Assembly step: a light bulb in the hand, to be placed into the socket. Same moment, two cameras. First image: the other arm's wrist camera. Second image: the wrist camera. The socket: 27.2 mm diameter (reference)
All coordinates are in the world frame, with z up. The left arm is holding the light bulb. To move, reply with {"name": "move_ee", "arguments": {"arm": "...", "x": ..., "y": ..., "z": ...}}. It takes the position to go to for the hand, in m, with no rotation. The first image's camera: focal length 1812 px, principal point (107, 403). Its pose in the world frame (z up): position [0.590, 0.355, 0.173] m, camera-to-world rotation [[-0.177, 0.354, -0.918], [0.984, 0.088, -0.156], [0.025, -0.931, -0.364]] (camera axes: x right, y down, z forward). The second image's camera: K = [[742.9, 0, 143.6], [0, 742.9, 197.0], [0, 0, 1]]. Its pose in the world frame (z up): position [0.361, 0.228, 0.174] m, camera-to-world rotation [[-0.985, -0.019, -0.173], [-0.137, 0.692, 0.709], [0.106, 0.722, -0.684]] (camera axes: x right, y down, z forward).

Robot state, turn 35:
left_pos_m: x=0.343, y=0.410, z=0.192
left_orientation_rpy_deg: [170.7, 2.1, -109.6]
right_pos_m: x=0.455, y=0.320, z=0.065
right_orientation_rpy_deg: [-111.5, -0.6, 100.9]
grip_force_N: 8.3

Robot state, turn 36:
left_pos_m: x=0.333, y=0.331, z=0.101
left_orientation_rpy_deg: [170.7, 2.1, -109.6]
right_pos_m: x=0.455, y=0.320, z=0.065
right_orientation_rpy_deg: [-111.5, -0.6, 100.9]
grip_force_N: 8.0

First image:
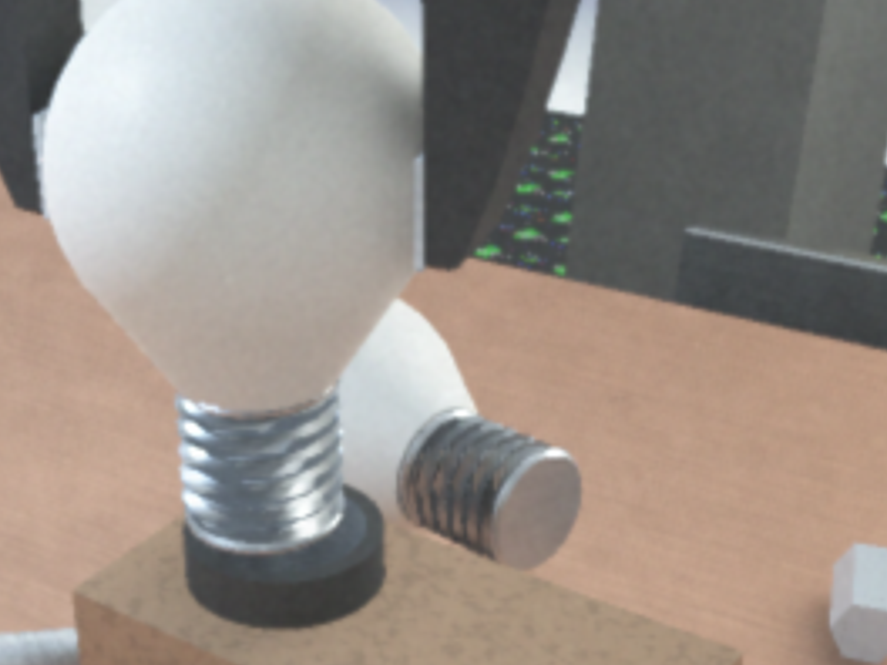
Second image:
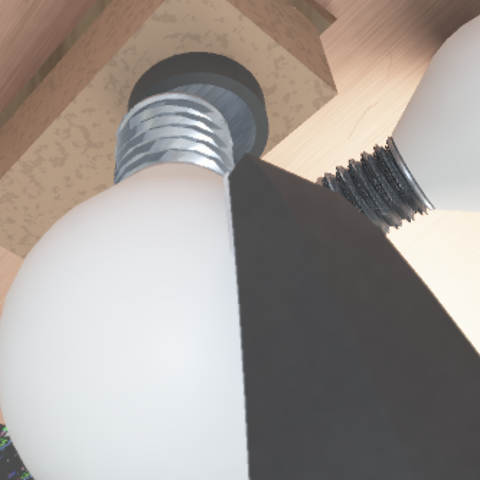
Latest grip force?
8.0 N

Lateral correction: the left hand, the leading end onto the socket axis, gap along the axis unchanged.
{"name": "move_ee", "arguments": {"arm": "left", "x": 0.327, "y": 0.333, "z": 0.102}}
